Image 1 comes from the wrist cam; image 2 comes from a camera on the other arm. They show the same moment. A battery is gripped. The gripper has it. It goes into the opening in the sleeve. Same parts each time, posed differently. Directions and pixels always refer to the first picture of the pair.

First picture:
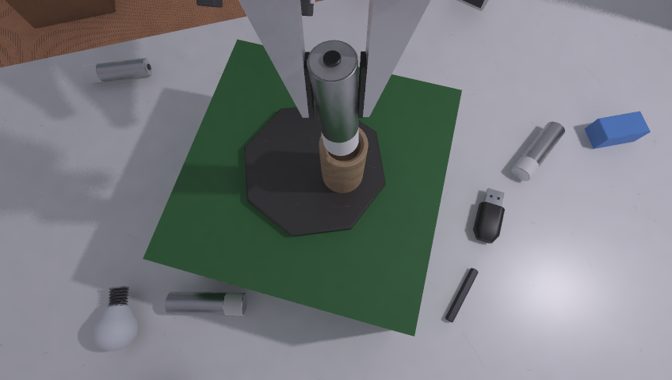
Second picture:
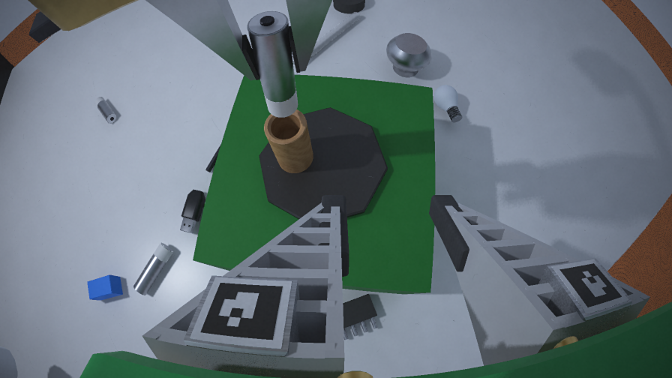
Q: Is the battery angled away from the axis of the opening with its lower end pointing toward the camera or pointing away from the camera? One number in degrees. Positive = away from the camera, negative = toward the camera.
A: 0
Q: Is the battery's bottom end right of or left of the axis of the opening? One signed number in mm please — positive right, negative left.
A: -1.1
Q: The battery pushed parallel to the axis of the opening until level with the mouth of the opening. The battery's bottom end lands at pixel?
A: (340, 151)
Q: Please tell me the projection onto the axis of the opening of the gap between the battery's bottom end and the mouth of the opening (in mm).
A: 11.3

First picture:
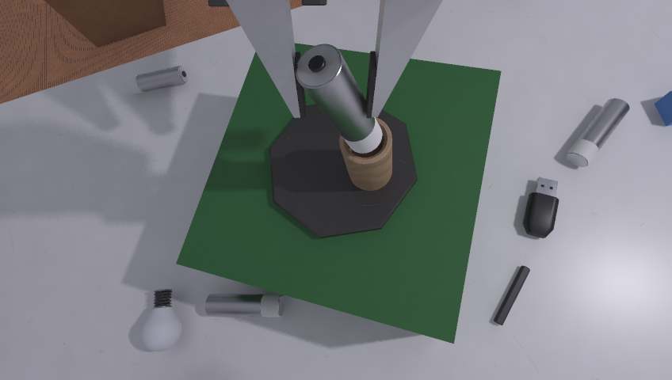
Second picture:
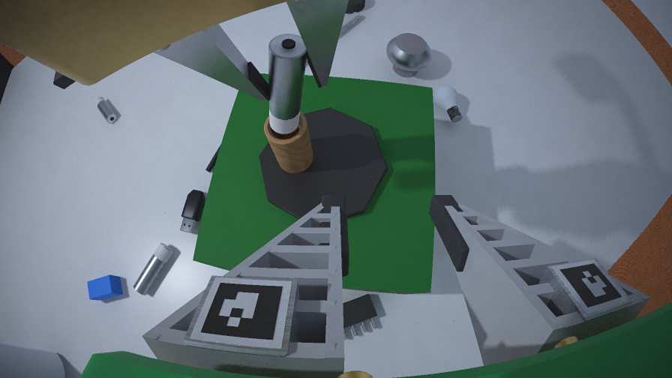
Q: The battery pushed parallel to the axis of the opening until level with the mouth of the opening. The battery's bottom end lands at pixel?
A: (365, 139)
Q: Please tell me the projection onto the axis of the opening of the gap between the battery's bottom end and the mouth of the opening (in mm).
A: 2.2

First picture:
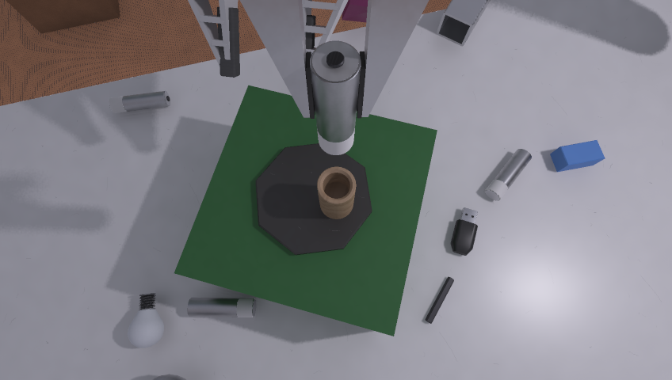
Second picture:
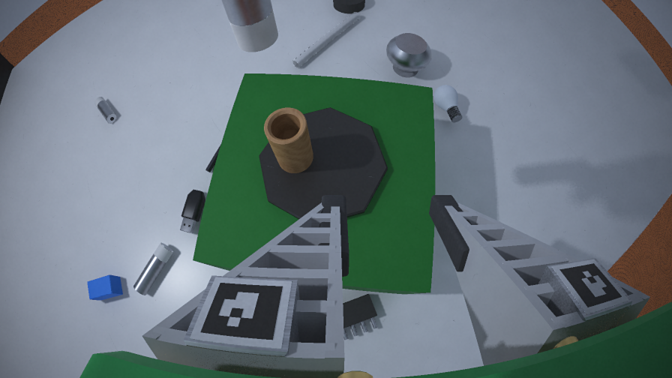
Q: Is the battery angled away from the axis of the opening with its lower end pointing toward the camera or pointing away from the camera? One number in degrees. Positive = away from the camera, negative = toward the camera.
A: 0
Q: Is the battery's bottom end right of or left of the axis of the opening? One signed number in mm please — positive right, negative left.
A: 0.0
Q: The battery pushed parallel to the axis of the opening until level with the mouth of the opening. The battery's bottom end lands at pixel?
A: (336, 184)
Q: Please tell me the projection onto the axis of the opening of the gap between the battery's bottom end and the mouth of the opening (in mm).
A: 57.4
